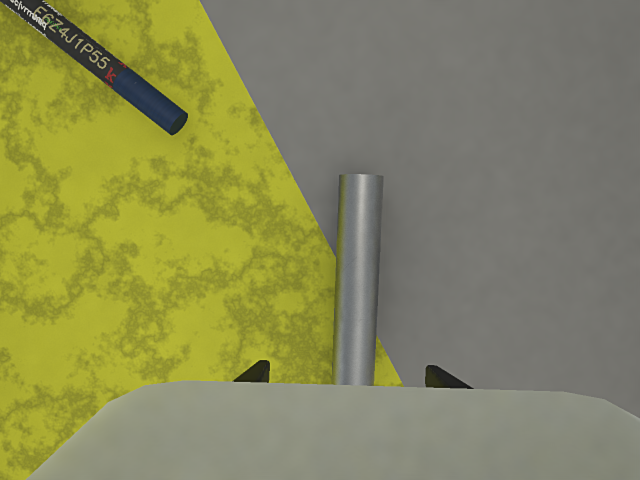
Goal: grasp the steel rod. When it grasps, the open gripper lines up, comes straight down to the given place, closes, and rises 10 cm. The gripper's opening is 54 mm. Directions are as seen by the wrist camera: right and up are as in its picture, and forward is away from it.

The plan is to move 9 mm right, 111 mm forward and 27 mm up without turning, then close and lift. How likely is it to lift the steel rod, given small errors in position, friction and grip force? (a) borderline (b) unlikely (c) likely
c

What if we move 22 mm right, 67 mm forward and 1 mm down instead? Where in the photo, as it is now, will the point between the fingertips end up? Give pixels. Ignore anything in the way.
(383, 332)

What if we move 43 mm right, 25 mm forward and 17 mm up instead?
(450, 311)

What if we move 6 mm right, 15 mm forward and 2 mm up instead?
(361, 356)

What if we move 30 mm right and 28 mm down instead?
(432, 452)

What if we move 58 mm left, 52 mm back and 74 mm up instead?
(107, 118)

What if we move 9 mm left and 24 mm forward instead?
(321, 354)

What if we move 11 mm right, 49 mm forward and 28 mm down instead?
(365, 400)

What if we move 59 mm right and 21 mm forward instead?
(493, 356)
